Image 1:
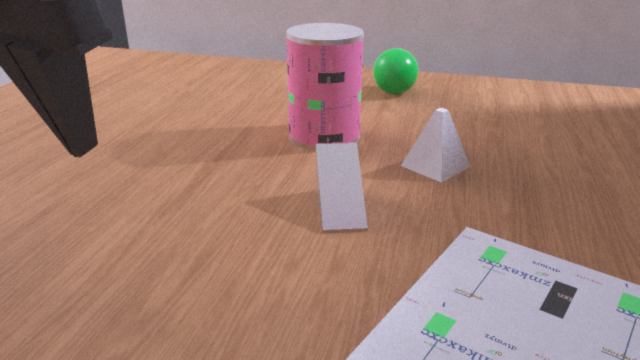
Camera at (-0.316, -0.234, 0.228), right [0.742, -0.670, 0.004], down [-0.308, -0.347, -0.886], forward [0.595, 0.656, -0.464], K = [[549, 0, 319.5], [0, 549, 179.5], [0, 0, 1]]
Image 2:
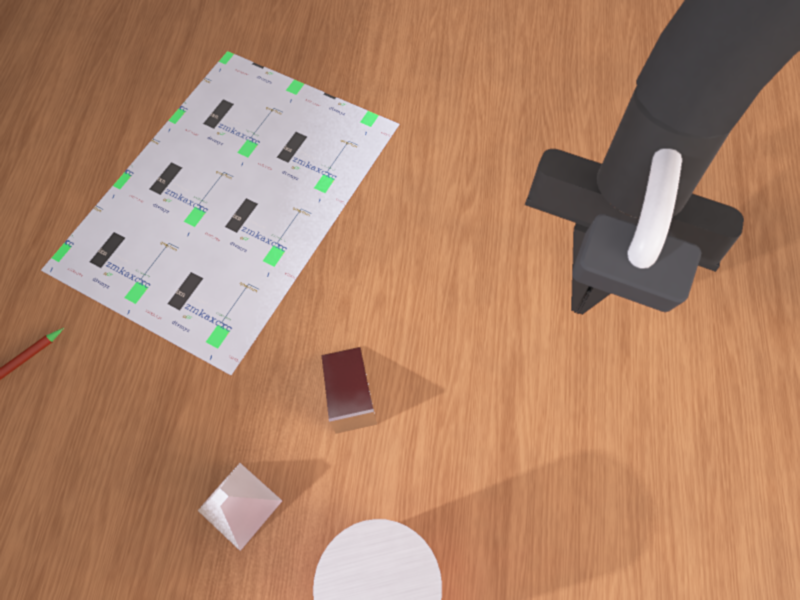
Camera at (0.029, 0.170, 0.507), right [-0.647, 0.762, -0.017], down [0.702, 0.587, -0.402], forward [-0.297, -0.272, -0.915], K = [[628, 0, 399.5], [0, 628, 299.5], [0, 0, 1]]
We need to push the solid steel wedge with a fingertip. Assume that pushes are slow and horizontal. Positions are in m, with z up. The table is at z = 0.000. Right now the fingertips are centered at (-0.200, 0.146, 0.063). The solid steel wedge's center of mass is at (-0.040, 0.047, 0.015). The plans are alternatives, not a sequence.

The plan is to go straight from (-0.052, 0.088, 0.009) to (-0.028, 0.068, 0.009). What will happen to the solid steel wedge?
It slides, and turns clockwise by about 30° (seen from above).

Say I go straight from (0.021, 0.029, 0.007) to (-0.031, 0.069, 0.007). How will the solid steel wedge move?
It slides, and turns counterclockwise by about 55° (seen from above).

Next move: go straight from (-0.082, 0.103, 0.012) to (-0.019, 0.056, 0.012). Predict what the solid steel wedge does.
It slides, and turns clockwise by about 50° (seen from above).

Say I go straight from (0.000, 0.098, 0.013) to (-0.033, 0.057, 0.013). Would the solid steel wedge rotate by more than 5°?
No

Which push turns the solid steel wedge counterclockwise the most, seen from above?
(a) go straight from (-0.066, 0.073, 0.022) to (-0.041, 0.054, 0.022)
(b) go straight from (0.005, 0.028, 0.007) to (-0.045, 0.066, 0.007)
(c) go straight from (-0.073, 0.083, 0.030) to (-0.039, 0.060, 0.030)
(b)

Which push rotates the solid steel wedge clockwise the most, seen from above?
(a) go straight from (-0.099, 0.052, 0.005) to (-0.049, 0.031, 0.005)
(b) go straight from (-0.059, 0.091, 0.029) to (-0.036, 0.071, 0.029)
(b)

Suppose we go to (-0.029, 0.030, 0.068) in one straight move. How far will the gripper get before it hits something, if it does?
All the way

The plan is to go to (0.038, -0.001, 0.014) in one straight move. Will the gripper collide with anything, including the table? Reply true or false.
true
